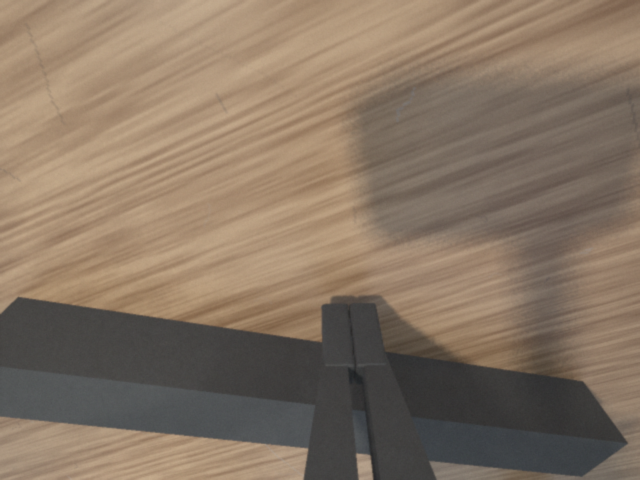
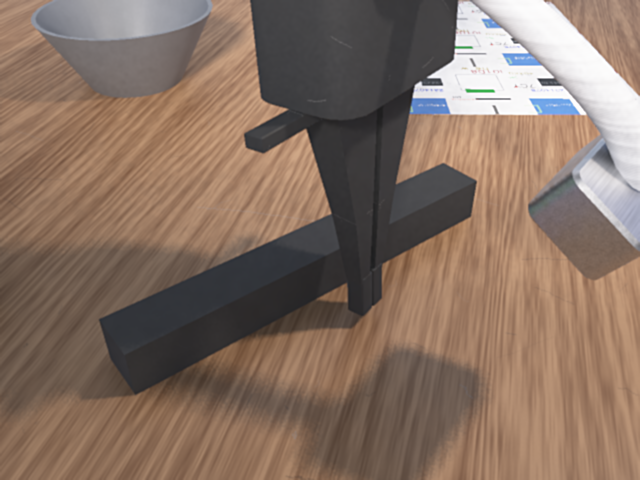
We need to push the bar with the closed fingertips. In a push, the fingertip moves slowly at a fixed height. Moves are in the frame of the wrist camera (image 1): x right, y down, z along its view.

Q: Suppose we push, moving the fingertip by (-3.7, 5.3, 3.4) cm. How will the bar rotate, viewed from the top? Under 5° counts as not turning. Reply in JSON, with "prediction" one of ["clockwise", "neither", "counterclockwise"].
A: {"prediction": "counterclockwise"}

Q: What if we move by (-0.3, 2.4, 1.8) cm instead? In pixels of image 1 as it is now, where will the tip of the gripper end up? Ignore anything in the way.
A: (335, 364)

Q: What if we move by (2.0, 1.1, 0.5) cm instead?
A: (405, 340)
